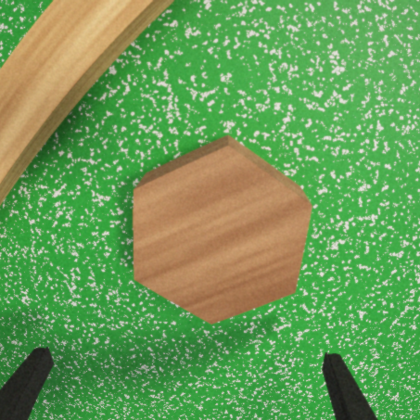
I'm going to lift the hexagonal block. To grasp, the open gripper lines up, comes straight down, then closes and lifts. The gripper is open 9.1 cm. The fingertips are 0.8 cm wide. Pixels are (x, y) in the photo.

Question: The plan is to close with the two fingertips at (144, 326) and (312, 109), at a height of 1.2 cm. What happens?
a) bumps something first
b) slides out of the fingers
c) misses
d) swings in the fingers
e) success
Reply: e
